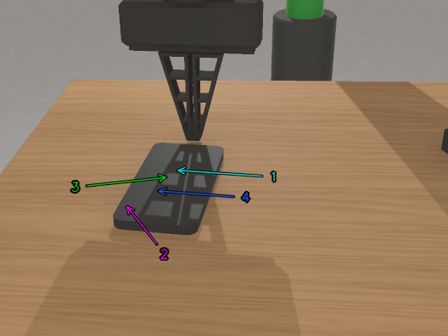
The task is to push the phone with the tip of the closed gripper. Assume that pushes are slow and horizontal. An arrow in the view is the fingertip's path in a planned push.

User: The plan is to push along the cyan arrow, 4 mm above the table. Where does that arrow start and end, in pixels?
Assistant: From [262, 176] to [178, 170]

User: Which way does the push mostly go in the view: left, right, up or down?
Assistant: left

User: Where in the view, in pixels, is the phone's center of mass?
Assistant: [173, 183]

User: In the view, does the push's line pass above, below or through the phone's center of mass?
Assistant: Above it

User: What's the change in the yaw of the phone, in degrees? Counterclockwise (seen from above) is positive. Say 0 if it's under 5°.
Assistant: 25
